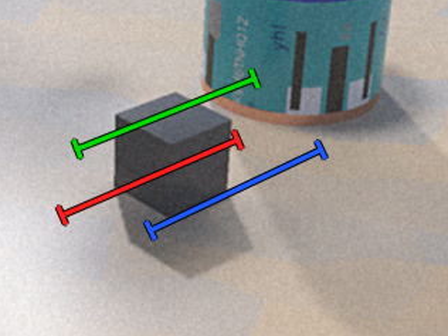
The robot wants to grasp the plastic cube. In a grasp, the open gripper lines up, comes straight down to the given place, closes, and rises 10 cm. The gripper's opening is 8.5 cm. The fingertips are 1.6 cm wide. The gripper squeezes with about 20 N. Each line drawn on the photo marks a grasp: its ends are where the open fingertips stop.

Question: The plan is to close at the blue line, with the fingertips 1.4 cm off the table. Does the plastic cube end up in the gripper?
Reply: No.
